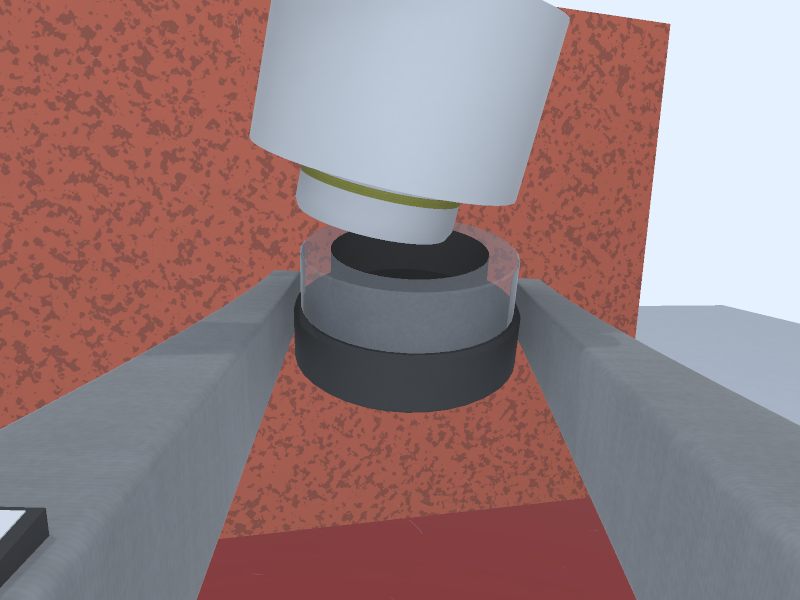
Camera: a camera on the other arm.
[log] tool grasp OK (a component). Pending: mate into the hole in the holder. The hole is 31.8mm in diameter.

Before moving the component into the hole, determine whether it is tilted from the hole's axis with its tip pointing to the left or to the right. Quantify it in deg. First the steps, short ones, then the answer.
Tip at (373,219)
30 mm back along its center line: (409,62)
If it were straight, that would be at (376,58)
The difference has a component of 32.3 px to the right
At about 5.54 px/mm, that's 32.3 / 5.54 = 5.8 mm
Its rear end leans asin(5.8 / 30) = 11° that way, so its tip points to the left
So: left, 11°

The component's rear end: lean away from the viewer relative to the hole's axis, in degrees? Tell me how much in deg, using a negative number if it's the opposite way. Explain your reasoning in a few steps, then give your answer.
If it were straight, the component would be seen about 72° from end-on
It's seen about 78° from end-on
Its rear end leans 78 - 72 = 6° away from the viewer, so its tip points toward the viewer
So: 6
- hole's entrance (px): (410,248)
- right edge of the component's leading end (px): (445,236)
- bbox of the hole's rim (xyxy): [331, 224, 489, 279]
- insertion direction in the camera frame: [-0.04, 0.91, 0.42]
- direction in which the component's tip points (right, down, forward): [-0.23, 0.92, 0.32]
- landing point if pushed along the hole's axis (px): (372,247)
